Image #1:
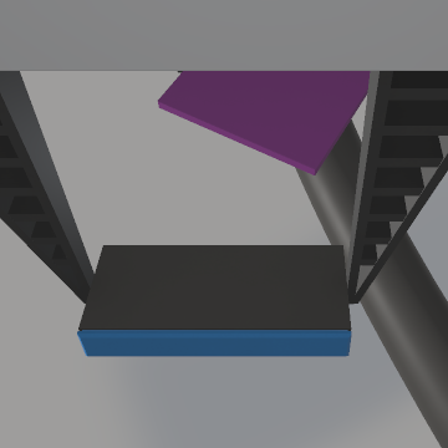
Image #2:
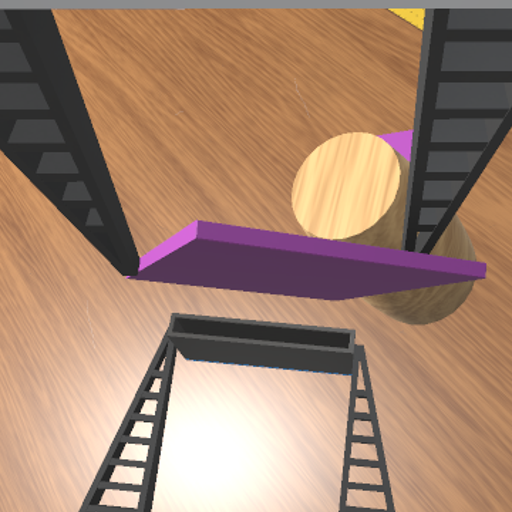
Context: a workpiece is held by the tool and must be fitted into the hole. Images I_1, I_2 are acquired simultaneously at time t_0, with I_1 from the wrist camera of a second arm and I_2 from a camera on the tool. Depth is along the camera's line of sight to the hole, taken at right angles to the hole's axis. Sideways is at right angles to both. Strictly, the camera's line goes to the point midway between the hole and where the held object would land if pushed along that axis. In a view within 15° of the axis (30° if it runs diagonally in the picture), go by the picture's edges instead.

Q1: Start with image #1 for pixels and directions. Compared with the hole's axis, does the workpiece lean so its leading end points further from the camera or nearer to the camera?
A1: further
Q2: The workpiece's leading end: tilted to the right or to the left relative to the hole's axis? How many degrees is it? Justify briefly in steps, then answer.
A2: Leading end at (234, 137)
30 mm back along its center line: (276, 81)
If it were straight, that would be at (238, 92)
The difference has a component of 35.8 px to the right
At about 2.79 px/mm, that's 35.8 / 2.79 = 12.8 mm
Its tail end leans asin(12.8 / 30) = 25° that way, so its leading end points to the left
Answer: 25 degrees left
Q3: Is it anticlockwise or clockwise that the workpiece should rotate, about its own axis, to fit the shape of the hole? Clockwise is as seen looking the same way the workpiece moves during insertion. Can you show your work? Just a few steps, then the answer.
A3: Across its leading end, its midline runs from (157, 104) to (315, 173)
Matched to the hole, that would run from (159, 111) to (315, 166)
So it's rolled about 6° anticlockwise
Answer: clockwise
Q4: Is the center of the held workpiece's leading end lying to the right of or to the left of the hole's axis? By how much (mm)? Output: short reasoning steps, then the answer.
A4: Leading end at (234, 137), hole at (224, 256)
Gap along the axis ≈ 53.7 mm
Pushed straight in, it lands at (223, 247)
Its miss has a component of 1.9 px to the left
Scale that way ≈ 3.64 px/mm
Offset = 1.9 / 3.64 = 0.5 mm
Answer: 0.5 mm left
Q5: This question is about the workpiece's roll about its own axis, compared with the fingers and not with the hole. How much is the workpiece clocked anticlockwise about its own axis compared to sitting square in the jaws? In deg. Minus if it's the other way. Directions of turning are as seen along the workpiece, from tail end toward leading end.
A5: -4
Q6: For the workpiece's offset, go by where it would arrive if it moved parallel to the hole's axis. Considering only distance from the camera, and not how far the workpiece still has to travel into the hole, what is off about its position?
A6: It is too close to the camera
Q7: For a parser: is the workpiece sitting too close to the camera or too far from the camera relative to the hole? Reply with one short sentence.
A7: It is too close to the camera.
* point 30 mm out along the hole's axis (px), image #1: (230, 190)
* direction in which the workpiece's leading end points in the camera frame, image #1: [-0.46, 0.78, -0.42]
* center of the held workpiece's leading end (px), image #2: (238, 284)
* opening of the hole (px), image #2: (261, 332)
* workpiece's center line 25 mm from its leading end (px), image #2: (269, 276)
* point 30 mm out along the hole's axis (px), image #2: (250, 302)
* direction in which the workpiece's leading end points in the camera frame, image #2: [-0.45, 0.09, 0.89]
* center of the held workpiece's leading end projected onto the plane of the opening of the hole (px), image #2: (260, 342)
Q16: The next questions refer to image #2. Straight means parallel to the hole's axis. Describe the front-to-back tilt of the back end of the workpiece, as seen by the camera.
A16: Leaning toward the camera
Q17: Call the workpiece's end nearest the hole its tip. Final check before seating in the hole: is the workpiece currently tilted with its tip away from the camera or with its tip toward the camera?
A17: It is tilted with its tip 25° away from the camera.
